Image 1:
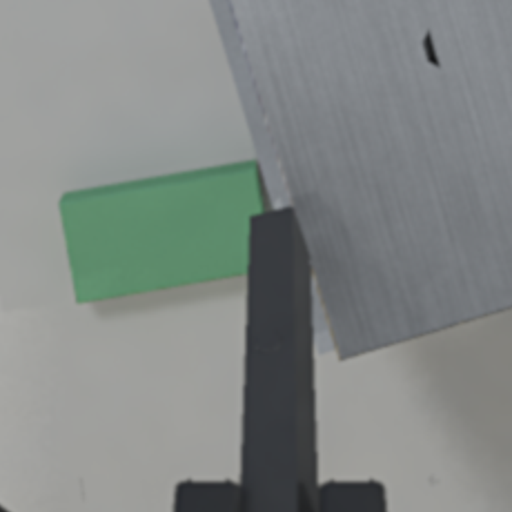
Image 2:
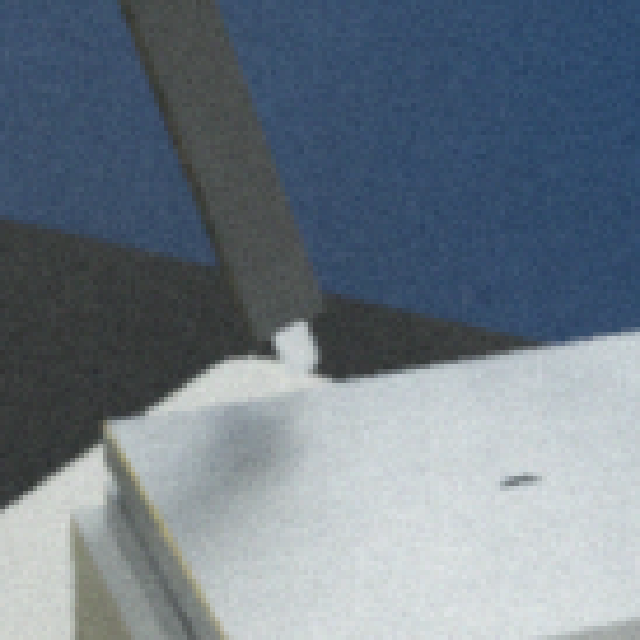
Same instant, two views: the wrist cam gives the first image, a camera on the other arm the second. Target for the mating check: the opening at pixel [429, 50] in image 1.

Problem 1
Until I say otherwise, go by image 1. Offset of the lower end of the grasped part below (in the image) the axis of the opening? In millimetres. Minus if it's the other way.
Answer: 23.1

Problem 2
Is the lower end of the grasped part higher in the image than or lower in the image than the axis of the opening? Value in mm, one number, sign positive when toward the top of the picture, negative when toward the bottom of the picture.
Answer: -23.1

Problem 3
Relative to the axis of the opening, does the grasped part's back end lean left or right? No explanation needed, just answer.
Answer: Left

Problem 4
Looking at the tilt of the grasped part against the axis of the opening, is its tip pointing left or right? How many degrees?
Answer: Right, 2°

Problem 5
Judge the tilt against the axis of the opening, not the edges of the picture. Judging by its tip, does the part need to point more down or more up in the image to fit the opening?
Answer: down

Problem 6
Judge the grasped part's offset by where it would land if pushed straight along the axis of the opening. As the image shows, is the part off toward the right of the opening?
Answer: No

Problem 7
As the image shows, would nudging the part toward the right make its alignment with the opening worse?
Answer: No
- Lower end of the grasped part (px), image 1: [280, 203]
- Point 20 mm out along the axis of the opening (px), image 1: [451, 71]
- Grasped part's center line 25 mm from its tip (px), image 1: [280, 311]
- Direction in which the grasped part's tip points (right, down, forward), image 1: [0.00, -0.39, 0.92]
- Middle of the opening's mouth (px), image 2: [518, 480]
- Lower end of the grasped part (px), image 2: [304, 372]
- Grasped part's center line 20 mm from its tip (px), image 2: [254, 237]
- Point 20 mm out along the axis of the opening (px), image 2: [535, 329]
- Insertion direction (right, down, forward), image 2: [-0.02, 0.89, 0.45]
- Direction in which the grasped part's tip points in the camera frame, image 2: [0.32, 0.85, 0.41]
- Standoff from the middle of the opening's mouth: 1.4 mm
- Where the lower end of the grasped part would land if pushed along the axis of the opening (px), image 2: [303, 381]
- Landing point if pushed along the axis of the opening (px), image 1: [280, 201]

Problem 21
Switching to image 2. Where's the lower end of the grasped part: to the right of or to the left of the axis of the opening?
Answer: Left

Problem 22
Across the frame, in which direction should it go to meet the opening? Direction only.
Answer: right
